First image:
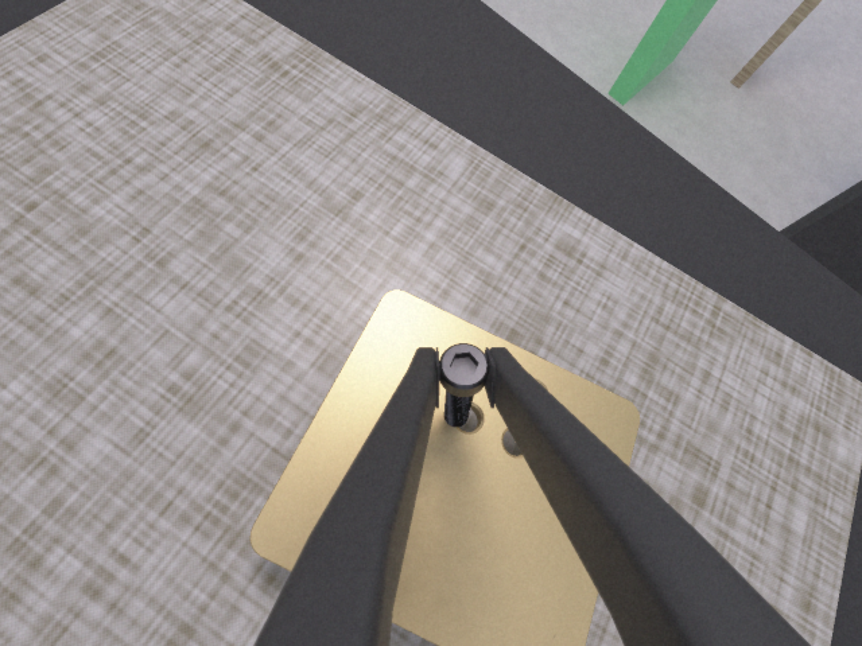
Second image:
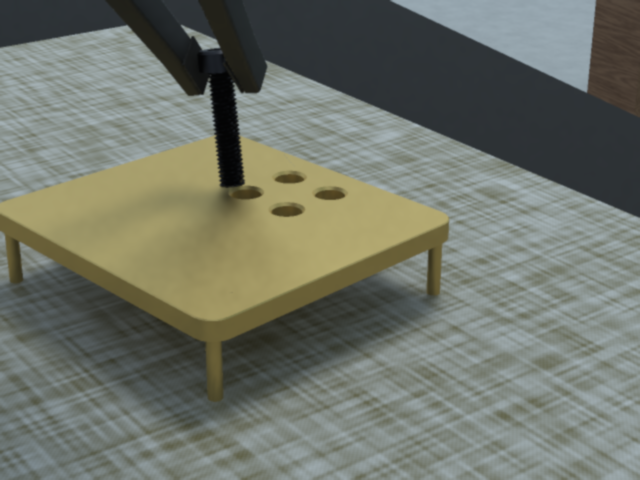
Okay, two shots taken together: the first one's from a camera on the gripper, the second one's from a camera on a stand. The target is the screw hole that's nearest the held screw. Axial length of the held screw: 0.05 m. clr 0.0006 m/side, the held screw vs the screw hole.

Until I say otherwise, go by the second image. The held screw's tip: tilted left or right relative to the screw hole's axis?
right

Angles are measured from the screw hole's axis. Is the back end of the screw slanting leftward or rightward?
It slants leftward.

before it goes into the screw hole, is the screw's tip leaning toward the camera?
yes

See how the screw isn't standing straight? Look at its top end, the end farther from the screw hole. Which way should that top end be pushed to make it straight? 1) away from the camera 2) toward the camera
2

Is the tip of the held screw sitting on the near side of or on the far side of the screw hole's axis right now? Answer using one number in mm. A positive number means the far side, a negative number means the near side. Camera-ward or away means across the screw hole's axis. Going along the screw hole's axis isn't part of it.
2.6

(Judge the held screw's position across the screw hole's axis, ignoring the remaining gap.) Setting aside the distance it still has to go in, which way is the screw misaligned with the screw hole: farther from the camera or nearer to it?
Farther

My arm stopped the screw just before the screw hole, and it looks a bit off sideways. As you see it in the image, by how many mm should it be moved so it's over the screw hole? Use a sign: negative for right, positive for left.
-5.1 mm

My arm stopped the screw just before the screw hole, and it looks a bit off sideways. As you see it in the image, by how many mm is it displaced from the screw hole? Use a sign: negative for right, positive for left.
+5.1 mm
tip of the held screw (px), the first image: (456,415)
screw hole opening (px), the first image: (468,417)
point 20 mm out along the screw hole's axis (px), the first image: (481,408)
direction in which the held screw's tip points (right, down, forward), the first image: [0.00, 0.50, 0.87]
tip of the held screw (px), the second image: (232,185)
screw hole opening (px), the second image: (246,192)
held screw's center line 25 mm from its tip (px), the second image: (225,118)
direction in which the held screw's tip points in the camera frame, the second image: [0.09, 0.97, 0.24]
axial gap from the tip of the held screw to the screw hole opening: 2.0 mm
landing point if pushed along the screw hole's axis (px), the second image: (232,190)
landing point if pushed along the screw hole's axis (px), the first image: (455,416)
